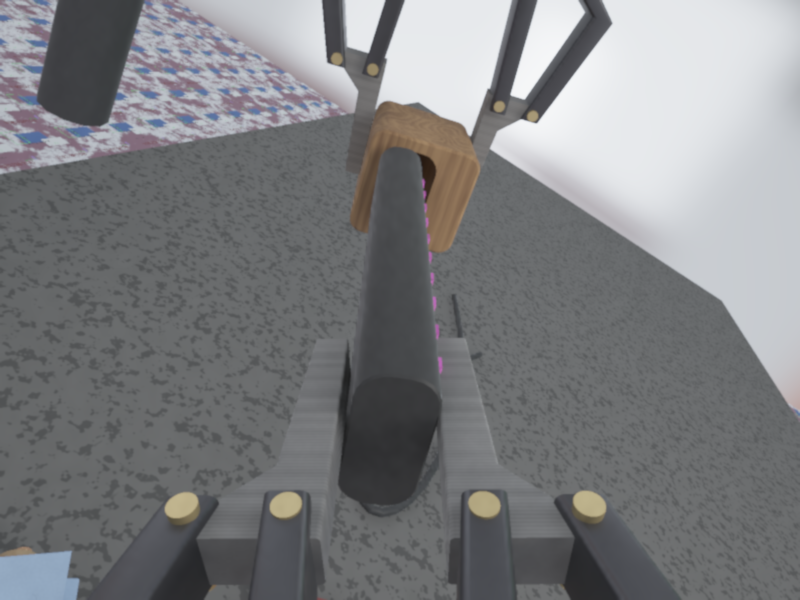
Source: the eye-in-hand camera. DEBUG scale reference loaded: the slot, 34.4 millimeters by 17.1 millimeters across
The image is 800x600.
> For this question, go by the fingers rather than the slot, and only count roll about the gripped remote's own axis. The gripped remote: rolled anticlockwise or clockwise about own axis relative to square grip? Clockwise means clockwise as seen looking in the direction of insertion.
clockwise

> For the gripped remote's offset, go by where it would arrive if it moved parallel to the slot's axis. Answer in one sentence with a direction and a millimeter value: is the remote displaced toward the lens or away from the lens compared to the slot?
It is displaced 3 mm toward the lens.

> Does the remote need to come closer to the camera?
No.

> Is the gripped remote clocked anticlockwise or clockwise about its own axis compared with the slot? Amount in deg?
6 deg anticlockwise
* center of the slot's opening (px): (407, 194)
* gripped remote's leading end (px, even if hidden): (395, 188)
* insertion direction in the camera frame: [0.00, -0.51, 0.86]
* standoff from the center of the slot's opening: 2 mm
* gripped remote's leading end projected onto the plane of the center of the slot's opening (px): (395, 186)
